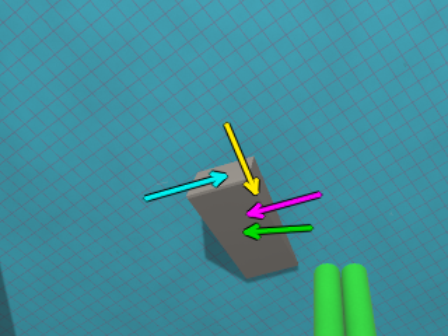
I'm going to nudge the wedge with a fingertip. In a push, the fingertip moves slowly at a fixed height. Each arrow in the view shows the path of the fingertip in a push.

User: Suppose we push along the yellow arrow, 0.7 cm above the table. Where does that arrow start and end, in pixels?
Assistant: From (226, 124) to (255, 192)

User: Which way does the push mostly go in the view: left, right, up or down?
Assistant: down

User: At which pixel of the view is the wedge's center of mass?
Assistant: (241, 213)

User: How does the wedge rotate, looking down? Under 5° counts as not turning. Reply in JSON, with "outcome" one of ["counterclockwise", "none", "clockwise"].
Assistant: {"outcome": "clockwise"}
